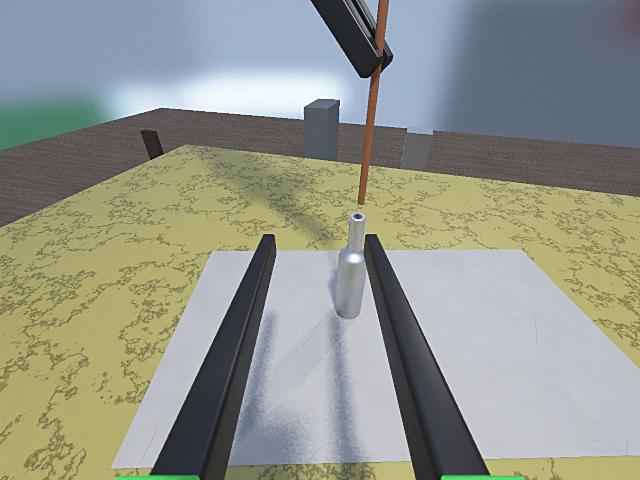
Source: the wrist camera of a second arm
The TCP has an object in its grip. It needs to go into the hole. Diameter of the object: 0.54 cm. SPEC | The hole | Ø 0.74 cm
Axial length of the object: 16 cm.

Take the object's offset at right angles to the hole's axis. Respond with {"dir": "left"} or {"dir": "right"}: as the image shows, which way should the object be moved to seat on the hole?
{"dir": "left"}
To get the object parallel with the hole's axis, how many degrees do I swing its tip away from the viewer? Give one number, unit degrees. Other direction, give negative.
0
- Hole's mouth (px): (357, 216)
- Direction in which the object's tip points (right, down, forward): [-0.01, 0.81, 0.59]
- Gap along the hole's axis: 12.1 mm
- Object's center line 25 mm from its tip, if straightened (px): (364, 172)
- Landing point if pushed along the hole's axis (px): (359, 216)
